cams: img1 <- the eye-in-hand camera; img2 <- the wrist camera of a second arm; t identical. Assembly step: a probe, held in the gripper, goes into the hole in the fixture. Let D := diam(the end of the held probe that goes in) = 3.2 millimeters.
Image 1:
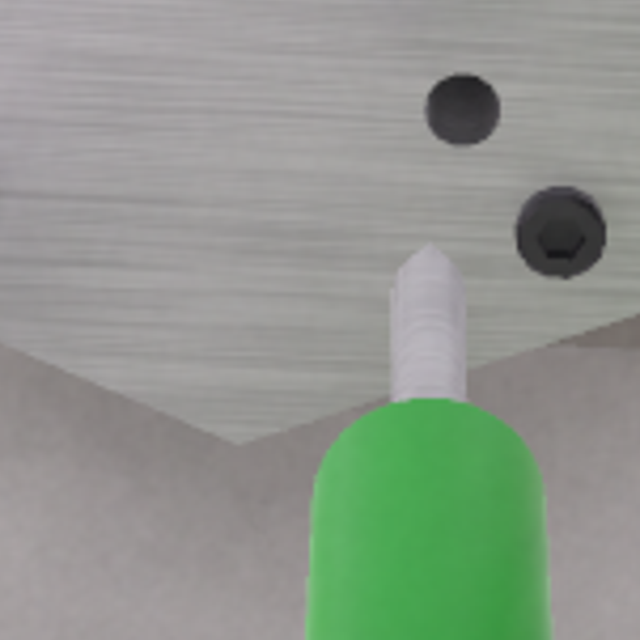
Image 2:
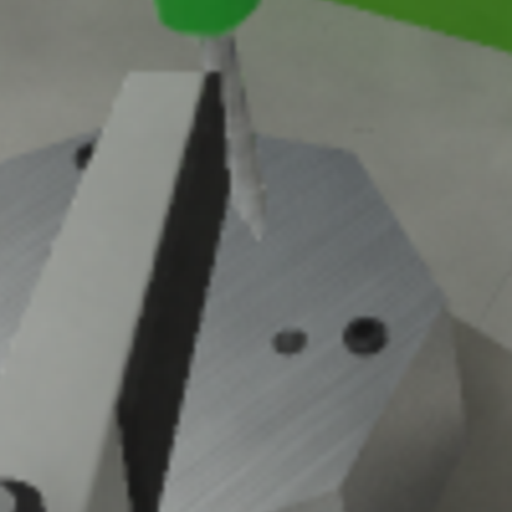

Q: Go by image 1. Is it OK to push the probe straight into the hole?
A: No. Move the probe 2 mm right and 1 mm closer to the camera. Then slide it straight in.
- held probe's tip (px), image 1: (429, 248)
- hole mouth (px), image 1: (462, 110)
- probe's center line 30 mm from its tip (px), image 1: (429, 528)
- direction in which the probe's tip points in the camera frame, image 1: [0.00, -0.47, 0.89]
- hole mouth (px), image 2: (290, 341)
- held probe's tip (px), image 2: (259, 238)
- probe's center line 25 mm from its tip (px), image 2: (213, 27)
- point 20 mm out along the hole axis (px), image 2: (257, 192)
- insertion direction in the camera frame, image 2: [0.08, 0.80, 0.60]
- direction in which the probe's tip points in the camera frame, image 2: [0.08, 0.80, 0.60]
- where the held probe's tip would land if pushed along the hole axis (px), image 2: (285, 354)
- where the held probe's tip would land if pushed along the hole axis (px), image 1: (429, 127)
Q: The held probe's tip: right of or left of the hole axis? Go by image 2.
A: left
